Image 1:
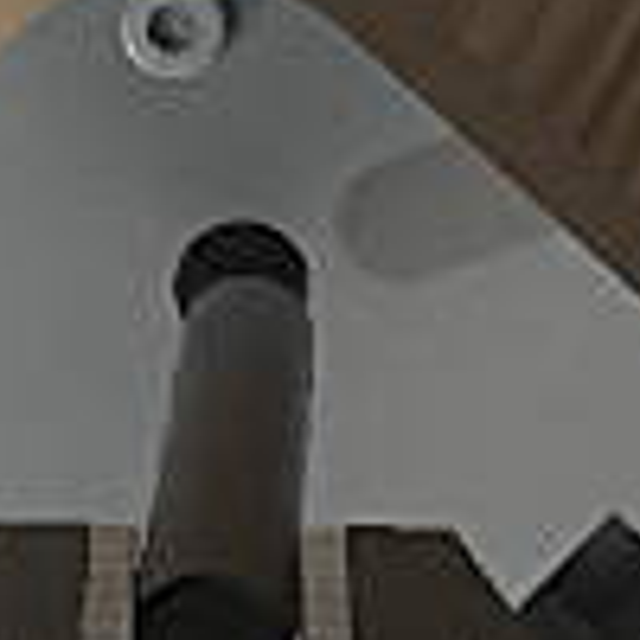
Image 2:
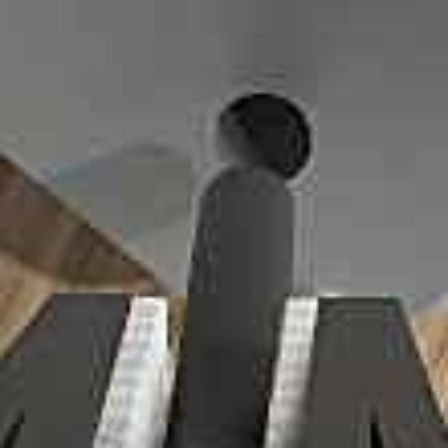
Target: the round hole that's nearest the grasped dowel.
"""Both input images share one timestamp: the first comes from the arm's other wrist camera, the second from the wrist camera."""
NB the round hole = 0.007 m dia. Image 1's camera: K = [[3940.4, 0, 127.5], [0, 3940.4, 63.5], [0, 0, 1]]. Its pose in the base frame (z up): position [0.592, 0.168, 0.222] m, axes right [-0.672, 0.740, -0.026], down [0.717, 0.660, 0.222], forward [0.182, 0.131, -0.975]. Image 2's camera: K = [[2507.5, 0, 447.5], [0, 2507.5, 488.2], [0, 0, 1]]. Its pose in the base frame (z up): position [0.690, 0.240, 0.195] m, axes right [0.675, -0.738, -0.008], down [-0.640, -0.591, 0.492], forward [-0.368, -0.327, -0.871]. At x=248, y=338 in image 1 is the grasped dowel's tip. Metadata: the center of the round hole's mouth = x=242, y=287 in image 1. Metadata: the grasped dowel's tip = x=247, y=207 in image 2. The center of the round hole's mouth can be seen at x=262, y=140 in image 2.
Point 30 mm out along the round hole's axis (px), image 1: x=244, y=479
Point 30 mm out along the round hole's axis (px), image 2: x=226, y=325
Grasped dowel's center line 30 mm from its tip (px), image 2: x=227, y=413
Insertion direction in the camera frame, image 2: [0.01, -0.49, 0.87]
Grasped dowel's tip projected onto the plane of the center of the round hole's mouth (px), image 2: x=259, y=147
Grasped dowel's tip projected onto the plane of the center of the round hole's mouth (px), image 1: x=247, y=276
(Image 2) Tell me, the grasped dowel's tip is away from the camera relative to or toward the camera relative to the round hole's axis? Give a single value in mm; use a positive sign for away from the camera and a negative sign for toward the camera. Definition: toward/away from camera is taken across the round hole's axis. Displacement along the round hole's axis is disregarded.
0.6
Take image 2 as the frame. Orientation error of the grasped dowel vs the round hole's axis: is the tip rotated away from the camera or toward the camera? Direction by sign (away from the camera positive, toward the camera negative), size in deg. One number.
1
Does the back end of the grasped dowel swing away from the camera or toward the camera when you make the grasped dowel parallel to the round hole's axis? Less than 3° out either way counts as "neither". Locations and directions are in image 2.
neither
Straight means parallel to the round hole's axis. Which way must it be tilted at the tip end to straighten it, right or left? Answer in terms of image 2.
right
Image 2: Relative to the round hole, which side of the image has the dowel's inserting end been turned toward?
Left
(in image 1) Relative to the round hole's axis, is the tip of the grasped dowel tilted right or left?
Right
